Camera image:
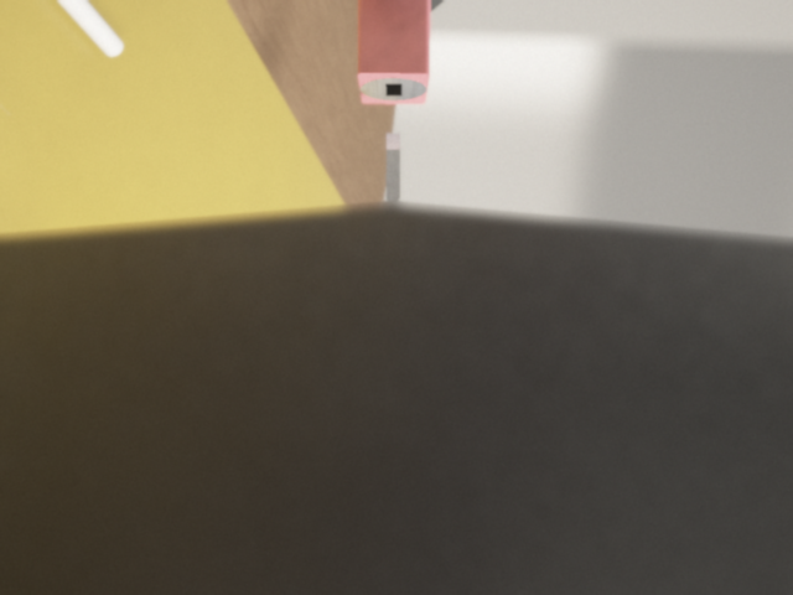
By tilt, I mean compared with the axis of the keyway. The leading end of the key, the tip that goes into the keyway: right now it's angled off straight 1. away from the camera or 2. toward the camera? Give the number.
2
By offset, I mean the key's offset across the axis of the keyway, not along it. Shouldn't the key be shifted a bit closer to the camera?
Yes
